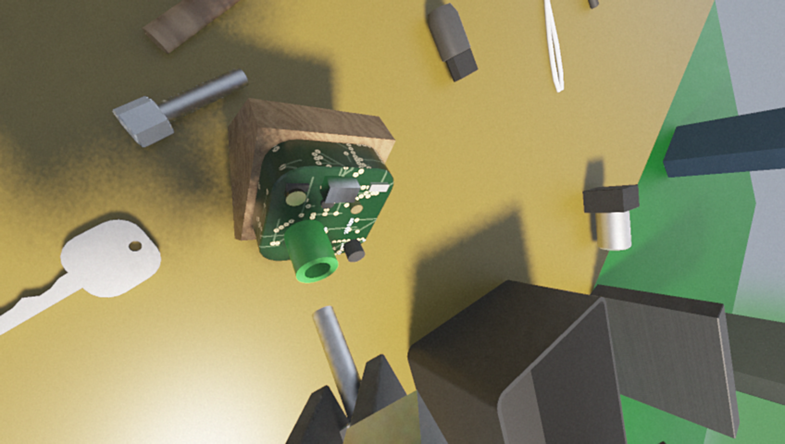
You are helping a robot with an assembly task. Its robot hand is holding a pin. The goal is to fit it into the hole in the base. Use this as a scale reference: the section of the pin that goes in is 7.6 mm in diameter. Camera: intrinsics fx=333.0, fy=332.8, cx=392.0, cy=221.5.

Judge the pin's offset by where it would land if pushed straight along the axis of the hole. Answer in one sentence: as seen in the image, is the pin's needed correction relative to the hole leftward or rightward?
Its needed correction is rightward.
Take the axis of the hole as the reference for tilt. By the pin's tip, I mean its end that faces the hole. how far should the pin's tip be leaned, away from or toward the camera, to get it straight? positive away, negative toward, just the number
+4°
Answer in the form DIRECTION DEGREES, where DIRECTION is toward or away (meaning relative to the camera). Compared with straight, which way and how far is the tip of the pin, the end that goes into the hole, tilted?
toward 4
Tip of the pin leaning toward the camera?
Yes
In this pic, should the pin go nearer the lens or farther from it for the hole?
Nearer
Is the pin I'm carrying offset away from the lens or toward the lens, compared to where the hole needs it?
It's offset away from the lens.
